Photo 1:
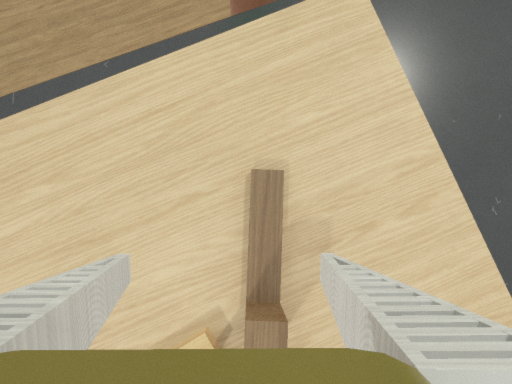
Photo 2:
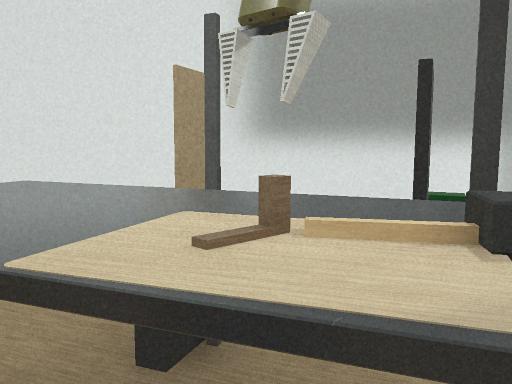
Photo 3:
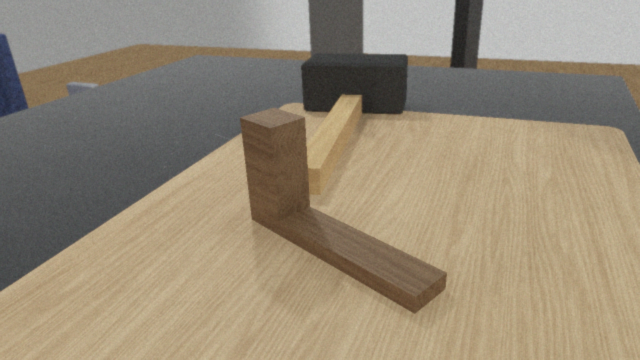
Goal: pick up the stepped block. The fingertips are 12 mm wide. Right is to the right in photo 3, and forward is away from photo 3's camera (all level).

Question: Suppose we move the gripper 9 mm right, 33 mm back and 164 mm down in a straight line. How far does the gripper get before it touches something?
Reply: About 163 mm
